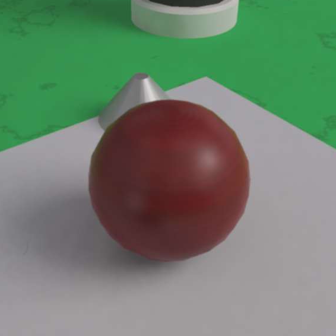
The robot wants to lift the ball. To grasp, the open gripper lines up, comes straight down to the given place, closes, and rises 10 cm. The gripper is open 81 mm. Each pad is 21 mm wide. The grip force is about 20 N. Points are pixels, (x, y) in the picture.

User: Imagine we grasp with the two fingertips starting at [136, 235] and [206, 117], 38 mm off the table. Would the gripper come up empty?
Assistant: No
